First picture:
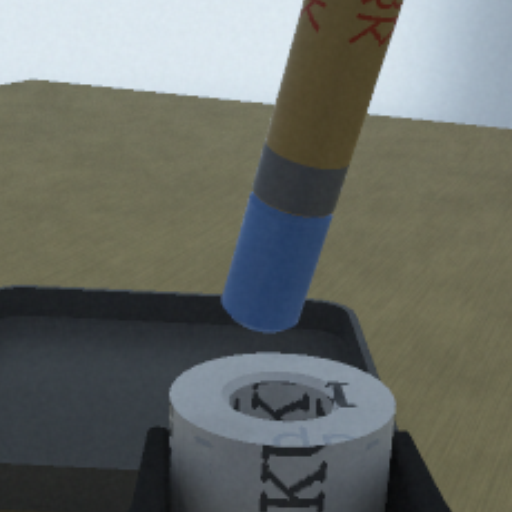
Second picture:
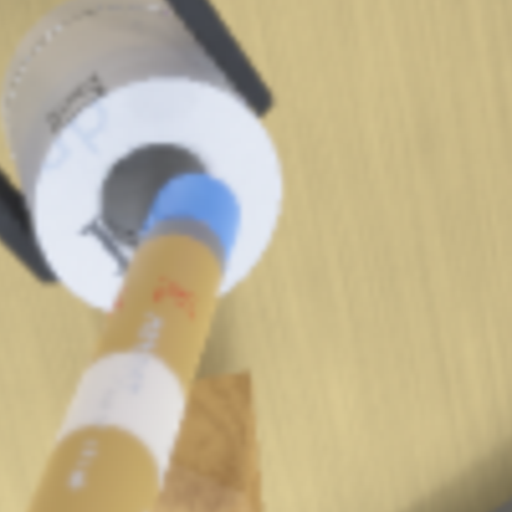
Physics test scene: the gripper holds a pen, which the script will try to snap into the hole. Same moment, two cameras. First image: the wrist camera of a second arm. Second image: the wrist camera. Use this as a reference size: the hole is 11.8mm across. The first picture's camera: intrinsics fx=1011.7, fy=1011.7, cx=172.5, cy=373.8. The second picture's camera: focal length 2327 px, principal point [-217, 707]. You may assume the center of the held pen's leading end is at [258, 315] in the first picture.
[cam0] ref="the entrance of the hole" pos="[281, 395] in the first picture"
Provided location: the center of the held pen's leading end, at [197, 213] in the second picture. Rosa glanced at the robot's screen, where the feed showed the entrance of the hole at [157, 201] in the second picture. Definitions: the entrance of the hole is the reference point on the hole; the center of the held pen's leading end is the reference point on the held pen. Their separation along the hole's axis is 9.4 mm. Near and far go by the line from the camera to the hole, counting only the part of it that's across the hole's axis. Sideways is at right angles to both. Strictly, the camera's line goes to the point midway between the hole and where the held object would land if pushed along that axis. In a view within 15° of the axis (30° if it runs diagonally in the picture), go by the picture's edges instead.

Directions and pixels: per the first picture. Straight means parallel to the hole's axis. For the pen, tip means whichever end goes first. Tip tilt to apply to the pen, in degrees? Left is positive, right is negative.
-12.6°

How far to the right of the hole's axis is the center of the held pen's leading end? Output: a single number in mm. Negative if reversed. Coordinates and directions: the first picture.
-3

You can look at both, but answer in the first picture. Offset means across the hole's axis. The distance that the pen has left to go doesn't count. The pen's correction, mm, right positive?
3 mm

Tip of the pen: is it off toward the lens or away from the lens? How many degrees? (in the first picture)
Away from the lens, 10.0°
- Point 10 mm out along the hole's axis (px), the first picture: [286, 311]
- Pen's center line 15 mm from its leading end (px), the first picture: [295, 191]
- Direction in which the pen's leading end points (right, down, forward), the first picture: [-0.21, 0.81, 0.55]
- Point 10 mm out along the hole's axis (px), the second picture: [173, 234]
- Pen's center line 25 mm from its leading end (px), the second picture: [166, 300]
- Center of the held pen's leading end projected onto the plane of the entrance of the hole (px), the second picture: [182, 183]
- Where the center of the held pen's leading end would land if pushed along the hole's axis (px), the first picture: [254, 394]
